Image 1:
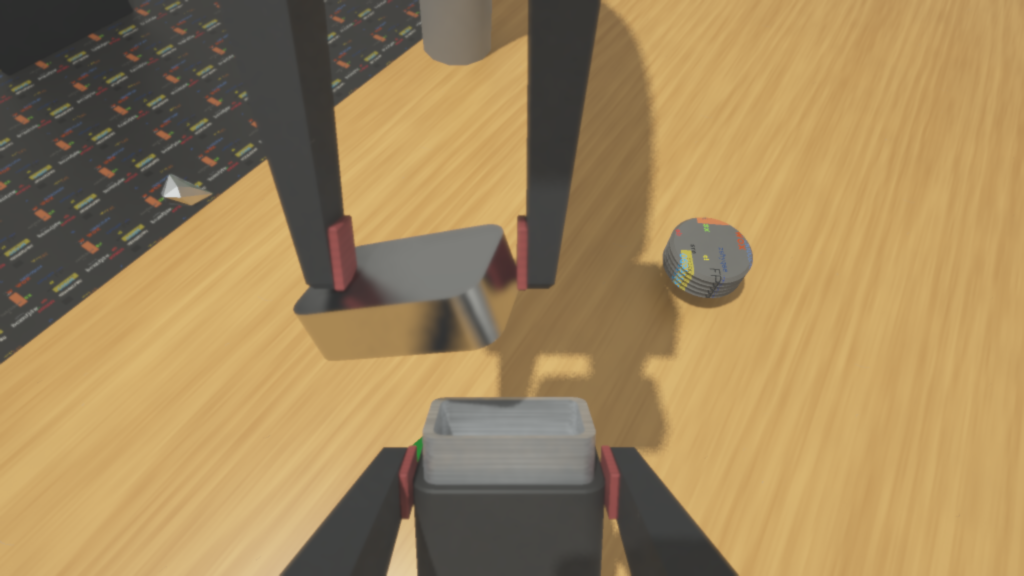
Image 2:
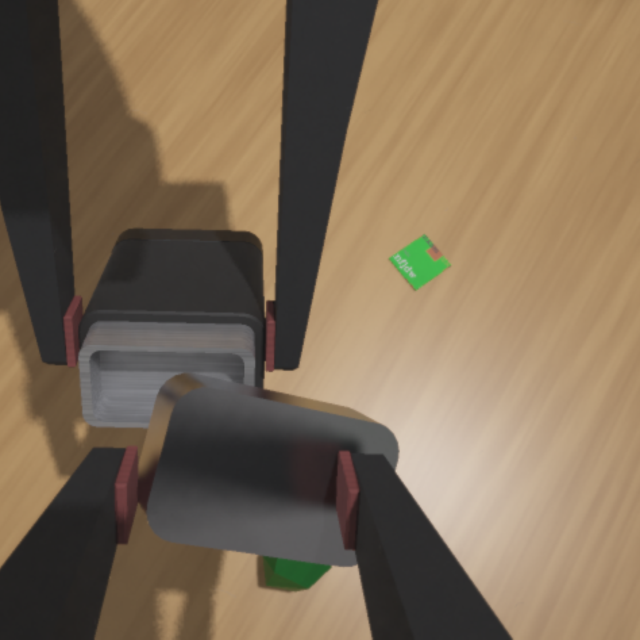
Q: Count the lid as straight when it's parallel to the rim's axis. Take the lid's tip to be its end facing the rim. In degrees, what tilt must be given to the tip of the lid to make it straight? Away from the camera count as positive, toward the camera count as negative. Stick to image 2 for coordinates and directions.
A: -21°
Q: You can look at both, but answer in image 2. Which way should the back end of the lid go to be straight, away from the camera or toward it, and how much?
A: Away from the camera, 21 degrees.
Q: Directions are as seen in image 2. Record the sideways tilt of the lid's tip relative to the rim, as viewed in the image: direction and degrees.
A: Left, 16°
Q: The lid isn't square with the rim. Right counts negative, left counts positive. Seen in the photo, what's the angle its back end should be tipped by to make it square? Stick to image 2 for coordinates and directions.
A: 16°
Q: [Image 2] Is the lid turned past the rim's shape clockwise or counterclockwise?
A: clockwise
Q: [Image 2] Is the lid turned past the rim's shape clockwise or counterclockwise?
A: clockwise
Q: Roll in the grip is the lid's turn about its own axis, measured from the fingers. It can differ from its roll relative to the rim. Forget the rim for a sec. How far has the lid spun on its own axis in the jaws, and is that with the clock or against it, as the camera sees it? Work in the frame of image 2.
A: 14 degrees with the clock
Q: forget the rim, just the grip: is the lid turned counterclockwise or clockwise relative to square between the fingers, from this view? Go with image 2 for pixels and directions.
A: clockwise
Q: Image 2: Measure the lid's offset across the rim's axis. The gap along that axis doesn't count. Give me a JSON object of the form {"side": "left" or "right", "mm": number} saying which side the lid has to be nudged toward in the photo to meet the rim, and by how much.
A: {"side": "left", "mm": 21}
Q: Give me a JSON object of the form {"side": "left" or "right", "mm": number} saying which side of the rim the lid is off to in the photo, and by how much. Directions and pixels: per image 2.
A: {"side": "right", "mm": 21}
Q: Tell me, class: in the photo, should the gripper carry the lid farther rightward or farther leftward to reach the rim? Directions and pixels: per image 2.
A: It should carry it farther leftward.
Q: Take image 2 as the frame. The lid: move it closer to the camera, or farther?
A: Farther
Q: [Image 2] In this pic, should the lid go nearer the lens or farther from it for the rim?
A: Farther
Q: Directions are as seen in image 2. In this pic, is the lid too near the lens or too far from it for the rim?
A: Too near
